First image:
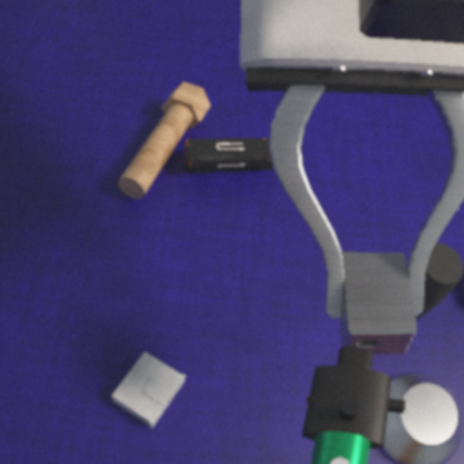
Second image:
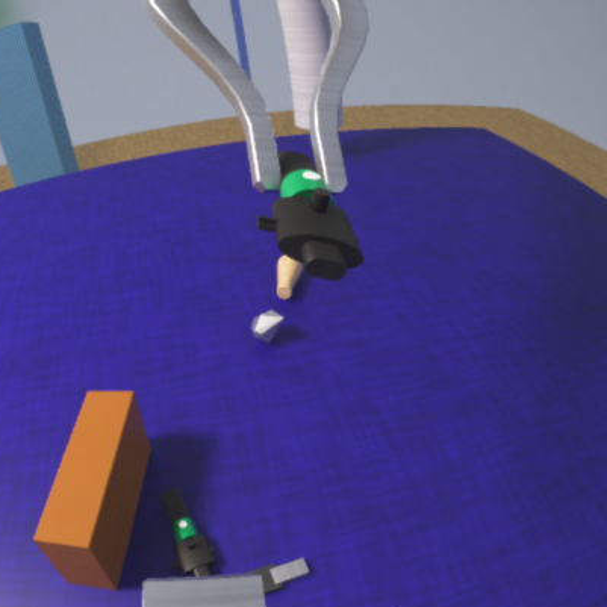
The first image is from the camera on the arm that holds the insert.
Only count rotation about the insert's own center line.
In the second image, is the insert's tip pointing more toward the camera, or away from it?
toward
